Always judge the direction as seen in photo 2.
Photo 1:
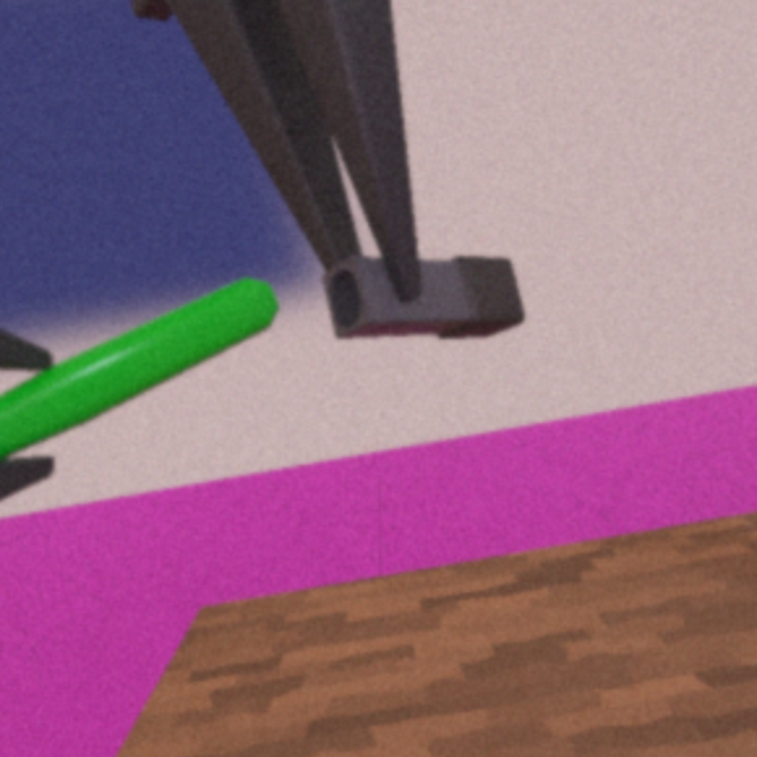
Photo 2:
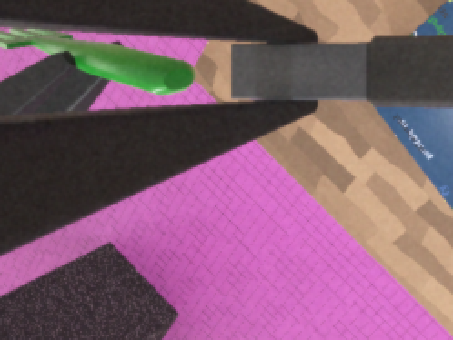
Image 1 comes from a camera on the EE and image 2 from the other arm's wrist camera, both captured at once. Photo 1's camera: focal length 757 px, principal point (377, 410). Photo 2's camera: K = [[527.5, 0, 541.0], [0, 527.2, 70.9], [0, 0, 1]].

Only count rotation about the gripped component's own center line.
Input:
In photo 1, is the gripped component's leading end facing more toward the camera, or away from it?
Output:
Away
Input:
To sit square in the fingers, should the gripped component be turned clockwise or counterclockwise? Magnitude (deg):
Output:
Clockwise, 3°
